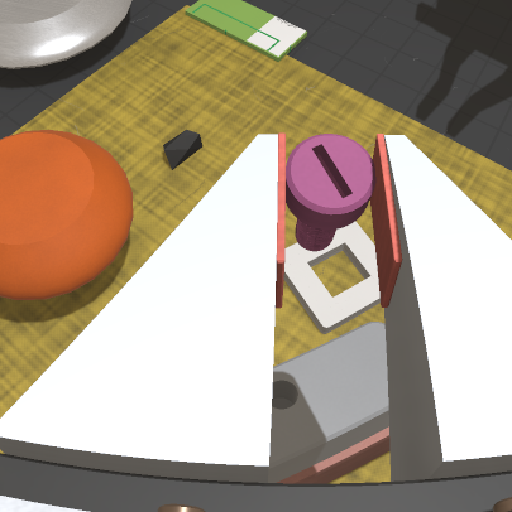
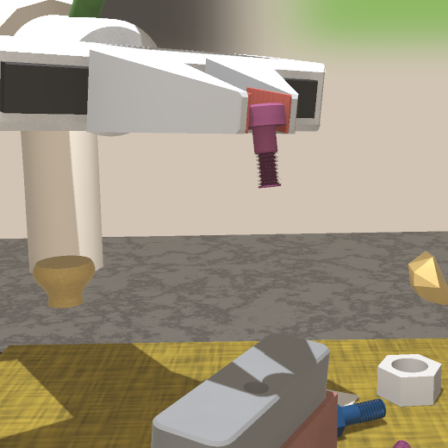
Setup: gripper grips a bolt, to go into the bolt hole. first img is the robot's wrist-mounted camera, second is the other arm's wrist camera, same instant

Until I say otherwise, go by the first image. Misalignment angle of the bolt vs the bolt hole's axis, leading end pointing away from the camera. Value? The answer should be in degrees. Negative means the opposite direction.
+14
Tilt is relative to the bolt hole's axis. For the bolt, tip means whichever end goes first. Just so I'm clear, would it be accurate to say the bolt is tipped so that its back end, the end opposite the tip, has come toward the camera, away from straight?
Yes
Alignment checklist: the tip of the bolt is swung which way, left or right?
left
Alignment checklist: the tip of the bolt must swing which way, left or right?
right
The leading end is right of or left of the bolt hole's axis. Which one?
Right
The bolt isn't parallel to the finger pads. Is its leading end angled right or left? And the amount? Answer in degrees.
Left, 3°
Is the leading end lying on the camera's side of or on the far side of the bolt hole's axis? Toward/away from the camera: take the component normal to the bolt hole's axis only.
Far side
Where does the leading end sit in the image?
(314, 234)
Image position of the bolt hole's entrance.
(281, 394)
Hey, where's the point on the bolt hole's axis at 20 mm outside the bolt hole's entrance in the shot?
(284, 366)
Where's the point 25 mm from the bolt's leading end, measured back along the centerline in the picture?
(330, 176)
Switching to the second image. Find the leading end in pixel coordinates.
(269, 187)
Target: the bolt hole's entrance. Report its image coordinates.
(256, 387)
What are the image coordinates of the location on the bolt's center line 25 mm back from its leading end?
(262, 111)
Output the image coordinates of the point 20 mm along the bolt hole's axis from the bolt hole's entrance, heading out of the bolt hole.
(260, 334)
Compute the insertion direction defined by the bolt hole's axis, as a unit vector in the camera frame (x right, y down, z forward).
[-0.08, 0.98, 0.18]
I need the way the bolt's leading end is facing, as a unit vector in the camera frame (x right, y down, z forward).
[0.10, 0.99, 0.02]
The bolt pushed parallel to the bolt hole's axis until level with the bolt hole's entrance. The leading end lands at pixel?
(253, 394)
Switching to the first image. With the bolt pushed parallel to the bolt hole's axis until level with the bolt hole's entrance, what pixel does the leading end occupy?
(296, 382)
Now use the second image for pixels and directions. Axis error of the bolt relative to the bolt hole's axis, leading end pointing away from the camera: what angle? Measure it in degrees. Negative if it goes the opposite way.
-10
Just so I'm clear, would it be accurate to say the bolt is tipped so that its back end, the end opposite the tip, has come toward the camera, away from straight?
No
